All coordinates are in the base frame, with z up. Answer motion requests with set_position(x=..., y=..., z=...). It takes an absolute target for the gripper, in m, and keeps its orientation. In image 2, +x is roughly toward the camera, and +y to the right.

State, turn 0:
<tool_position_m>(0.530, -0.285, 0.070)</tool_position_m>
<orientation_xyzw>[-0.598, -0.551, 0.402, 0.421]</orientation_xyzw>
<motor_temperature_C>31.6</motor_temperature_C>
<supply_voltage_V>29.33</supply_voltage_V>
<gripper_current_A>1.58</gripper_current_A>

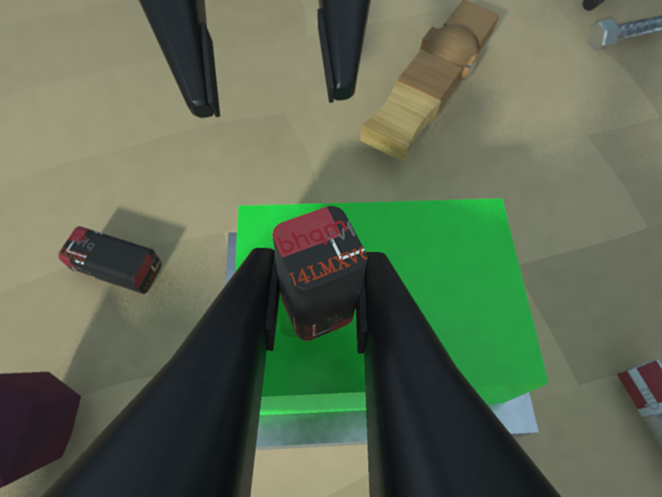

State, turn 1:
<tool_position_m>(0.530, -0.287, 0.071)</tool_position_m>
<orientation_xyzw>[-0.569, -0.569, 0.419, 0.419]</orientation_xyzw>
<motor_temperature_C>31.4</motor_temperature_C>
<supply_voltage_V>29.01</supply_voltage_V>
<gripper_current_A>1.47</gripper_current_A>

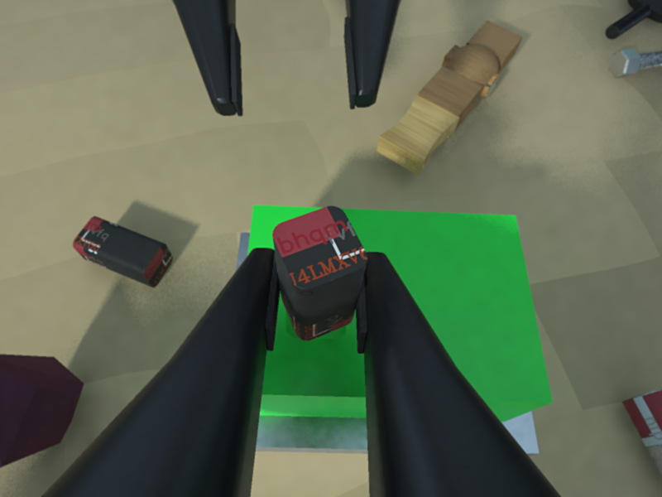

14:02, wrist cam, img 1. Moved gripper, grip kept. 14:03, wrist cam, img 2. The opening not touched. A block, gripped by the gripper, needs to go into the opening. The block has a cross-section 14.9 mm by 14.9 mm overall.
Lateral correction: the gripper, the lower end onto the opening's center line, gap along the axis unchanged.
set_position(x=0.525, y=-0.287, z=0.071)
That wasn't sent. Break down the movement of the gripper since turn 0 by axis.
(0.000, -0.002, 0.001)
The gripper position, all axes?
(0.530, -0.287, 0.071)
